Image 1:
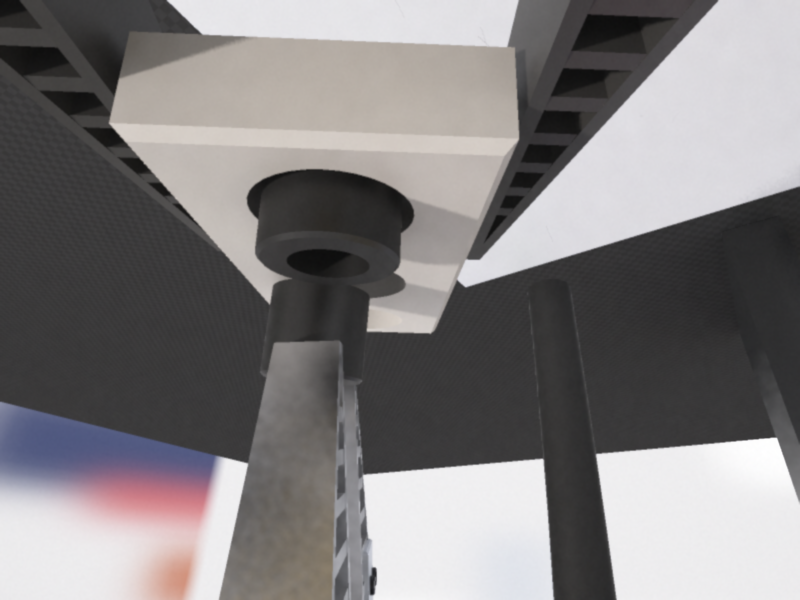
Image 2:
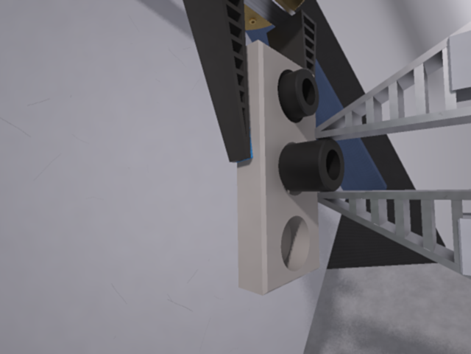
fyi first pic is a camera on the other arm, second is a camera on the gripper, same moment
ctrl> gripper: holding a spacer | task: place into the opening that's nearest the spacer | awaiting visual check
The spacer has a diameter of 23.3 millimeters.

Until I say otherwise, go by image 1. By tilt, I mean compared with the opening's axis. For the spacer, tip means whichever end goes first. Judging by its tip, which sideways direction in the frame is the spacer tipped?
Right
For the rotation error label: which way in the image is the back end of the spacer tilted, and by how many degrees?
Left, 2°
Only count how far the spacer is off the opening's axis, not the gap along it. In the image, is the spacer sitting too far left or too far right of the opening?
Left
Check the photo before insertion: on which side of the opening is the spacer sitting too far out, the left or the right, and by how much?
The left, 6.4 mm
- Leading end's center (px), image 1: (321, 293)
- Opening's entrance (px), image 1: (349, 282)
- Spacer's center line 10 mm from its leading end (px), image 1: (317, 334)
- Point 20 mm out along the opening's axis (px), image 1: (344, 365)
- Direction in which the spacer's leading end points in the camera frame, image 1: [0.07, -0.96, 0.27]
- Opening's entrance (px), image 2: (294, 168)
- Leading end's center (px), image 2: (292, 167)
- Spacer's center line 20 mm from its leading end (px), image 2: (331, 164)
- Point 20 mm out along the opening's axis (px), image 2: (332, 166)
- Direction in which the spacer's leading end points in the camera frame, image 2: [-0.69, 0.04, 0.72]
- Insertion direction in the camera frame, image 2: [-0.72, 0.04, 0.69]
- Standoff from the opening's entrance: 3.0 mm
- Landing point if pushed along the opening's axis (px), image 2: (287, 168)
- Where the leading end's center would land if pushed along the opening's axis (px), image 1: (322, 282)
